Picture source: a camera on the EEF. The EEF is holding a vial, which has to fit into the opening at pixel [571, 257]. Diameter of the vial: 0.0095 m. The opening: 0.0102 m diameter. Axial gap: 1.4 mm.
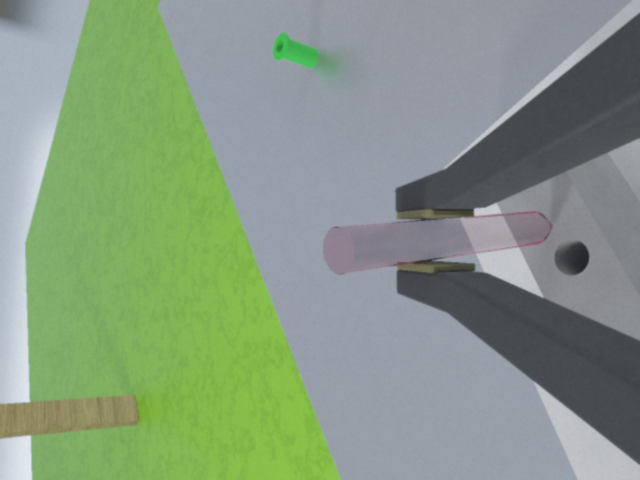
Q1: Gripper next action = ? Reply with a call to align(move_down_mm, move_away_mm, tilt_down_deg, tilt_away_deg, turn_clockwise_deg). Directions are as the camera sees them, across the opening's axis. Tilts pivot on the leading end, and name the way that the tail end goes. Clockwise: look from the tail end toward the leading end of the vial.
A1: align(7.6, -7.8, -10, 4, 0)
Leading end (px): [549, 226]
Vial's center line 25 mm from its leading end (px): [499, 231]
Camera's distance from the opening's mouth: 16.7 cm
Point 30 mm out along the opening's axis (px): [507, 247]
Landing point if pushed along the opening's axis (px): [551, 226]
